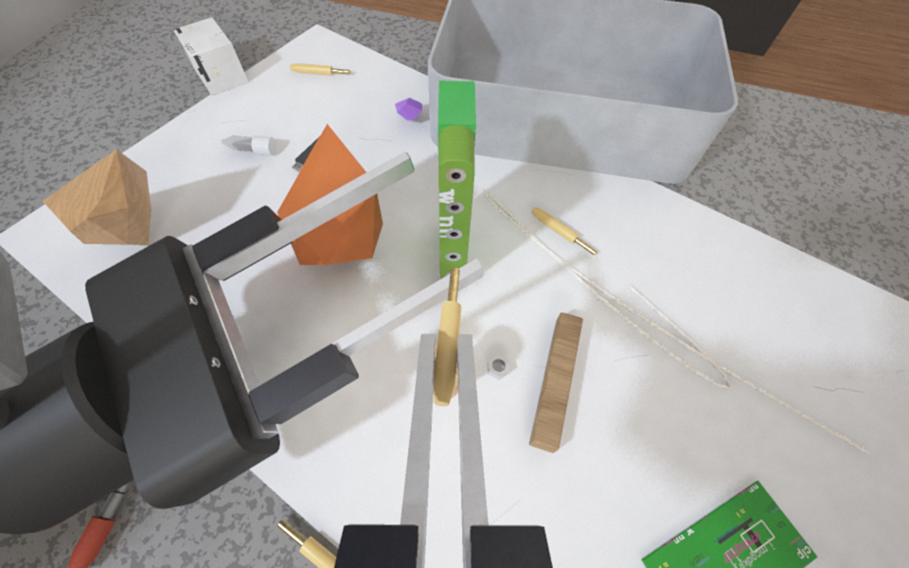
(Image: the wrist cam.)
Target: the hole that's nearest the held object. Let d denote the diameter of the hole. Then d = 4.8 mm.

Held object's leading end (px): (455, 269)
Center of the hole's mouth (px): (455, 175)
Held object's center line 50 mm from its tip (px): (444, 383)
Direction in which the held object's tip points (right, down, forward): [0.09, -0.83, 0.55]
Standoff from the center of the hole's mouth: 52.5 mm
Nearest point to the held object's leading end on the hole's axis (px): (455, 269)
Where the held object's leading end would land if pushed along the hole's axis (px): (455, 175)
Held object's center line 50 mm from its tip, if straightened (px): (455, 386)
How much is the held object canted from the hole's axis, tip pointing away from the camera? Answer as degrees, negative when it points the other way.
4.1
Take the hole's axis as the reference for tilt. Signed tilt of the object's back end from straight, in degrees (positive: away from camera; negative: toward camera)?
-4.1°
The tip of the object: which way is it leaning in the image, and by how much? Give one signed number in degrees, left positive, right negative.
-4.6°
